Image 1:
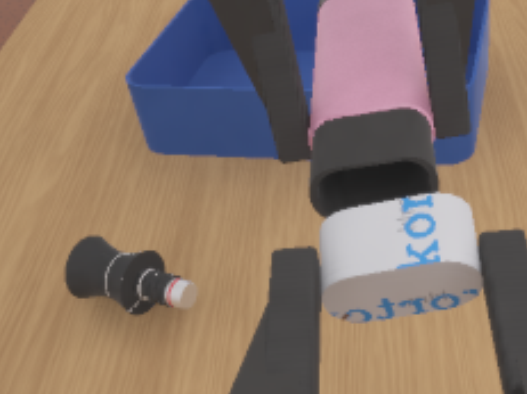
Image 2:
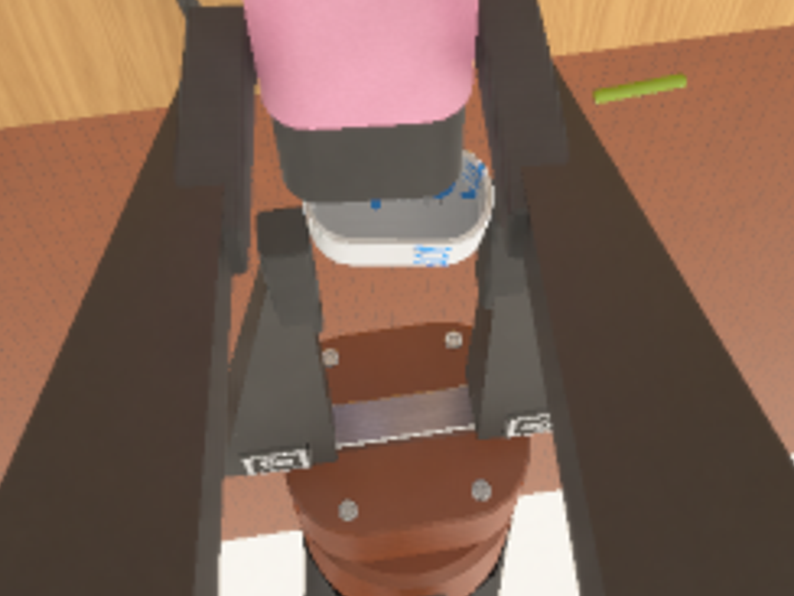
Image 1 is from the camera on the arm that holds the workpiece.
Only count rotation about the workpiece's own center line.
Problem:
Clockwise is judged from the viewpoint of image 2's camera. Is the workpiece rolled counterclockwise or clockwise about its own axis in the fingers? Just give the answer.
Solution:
clockwise
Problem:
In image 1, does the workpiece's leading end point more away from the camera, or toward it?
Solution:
away
